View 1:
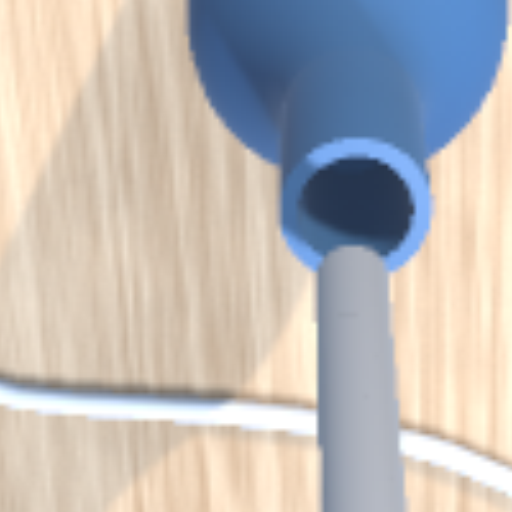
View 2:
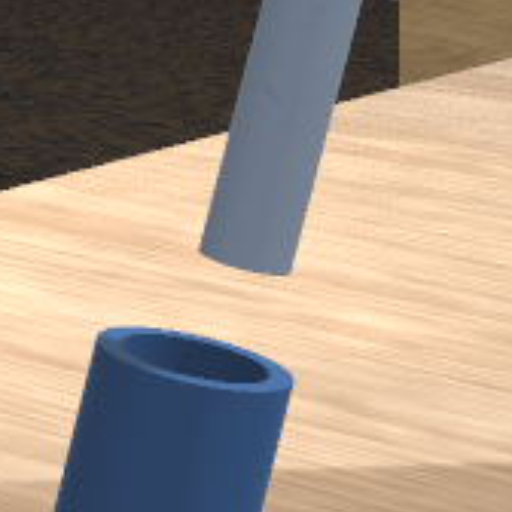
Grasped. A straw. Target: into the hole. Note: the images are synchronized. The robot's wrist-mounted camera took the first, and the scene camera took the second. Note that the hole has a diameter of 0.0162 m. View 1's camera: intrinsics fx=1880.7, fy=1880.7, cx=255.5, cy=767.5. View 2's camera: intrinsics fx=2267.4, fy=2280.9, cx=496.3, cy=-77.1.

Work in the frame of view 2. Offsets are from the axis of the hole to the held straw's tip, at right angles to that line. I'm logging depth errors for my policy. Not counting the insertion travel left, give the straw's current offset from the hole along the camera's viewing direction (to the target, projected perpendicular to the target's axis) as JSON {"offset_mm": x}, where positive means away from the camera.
{"offset_mm": -3.0}

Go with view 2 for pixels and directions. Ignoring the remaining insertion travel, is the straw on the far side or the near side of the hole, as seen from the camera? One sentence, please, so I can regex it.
It is on the near side.

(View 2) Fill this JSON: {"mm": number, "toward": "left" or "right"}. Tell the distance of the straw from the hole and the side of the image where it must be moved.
{"mm": 2.5, "toward": "left"}

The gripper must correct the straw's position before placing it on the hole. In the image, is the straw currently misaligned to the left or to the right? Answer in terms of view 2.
To the right
